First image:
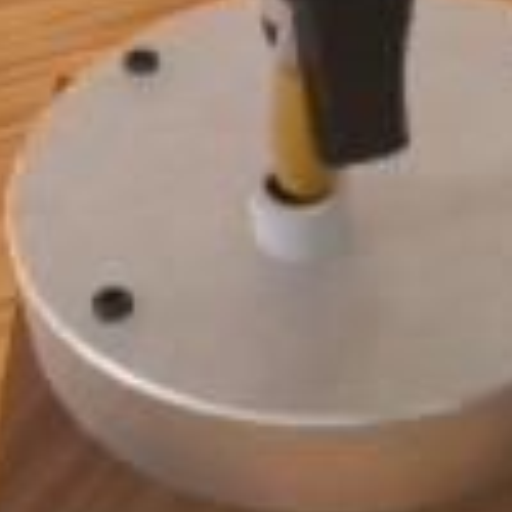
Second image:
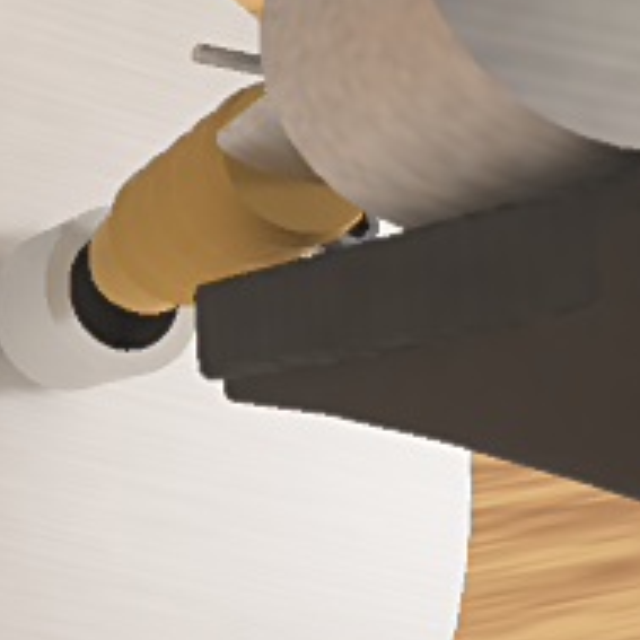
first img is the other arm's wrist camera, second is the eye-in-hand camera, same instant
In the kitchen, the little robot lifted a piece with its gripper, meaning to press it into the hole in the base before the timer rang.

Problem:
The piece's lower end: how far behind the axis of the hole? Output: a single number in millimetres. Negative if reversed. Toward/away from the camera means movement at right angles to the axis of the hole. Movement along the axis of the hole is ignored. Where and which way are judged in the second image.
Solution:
0.0

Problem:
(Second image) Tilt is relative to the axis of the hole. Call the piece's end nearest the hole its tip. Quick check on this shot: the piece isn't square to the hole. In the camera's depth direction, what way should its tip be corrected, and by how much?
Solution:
Toward the camera, 5°
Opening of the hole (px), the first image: (299, 183)
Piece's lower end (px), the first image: (304, 178)
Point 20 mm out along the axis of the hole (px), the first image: (289, 70)
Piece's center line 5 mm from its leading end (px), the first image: (307, 152)
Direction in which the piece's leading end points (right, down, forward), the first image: [-0.15, 0.71, 0.68]
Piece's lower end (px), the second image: (133, 265)
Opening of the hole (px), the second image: (124, 290)
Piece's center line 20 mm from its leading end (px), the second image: (287, 163)
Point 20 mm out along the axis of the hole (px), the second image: (311, 225)
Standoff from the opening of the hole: 2.1 mm
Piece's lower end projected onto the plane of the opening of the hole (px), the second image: (118, 271)
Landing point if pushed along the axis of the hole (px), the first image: (305, 189)

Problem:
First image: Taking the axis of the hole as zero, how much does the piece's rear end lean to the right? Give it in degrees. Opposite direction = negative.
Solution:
8

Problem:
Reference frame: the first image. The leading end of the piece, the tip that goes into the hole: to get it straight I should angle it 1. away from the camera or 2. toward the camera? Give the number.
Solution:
2

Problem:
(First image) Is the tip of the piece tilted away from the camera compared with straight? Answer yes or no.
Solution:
yes
